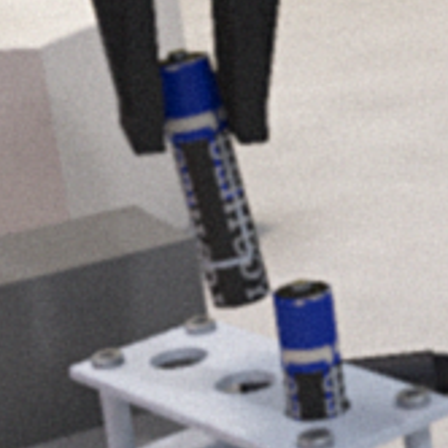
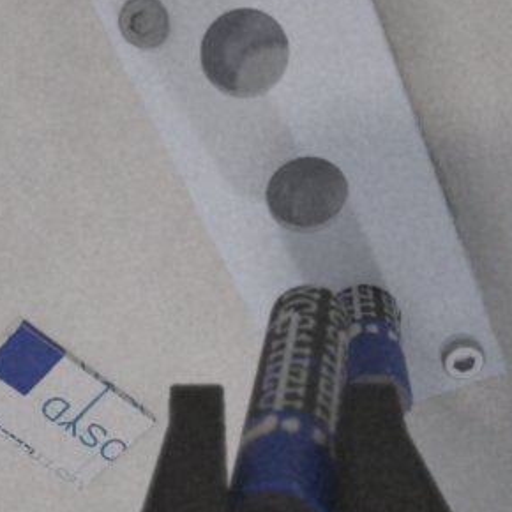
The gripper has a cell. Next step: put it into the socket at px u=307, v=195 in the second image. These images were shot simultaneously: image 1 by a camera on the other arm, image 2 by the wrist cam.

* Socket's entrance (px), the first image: (245, 382)
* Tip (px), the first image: (242, 299)
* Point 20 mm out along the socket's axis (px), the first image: (230, 279)
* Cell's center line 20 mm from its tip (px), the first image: (214, 192)
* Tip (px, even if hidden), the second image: (310, 320)
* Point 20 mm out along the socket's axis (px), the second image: (311, 262)
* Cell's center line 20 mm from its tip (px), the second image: (296, 399)
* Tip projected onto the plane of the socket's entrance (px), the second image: (306, 253)
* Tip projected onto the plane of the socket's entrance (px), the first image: (256, 398)
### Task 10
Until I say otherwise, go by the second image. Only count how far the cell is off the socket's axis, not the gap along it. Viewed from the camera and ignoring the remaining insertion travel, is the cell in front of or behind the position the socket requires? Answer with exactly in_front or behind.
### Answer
behind
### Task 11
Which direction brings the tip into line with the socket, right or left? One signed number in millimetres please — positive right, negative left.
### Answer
0.5
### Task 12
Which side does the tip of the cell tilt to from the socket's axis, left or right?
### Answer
Right
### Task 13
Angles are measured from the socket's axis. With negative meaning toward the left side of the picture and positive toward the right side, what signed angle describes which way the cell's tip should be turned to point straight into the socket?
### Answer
-6°
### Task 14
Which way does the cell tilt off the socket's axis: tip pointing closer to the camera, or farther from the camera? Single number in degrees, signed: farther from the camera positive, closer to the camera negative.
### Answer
4
